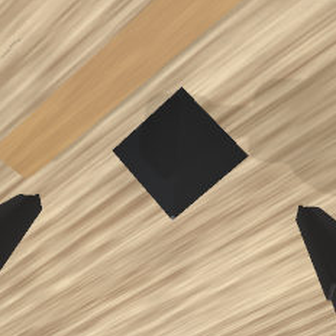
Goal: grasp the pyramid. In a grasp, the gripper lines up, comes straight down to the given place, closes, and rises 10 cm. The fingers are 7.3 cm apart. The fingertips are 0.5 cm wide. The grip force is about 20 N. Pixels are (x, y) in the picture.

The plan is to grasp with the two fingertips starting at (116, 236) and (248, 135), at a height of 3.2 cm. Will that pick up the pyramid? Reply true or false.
true
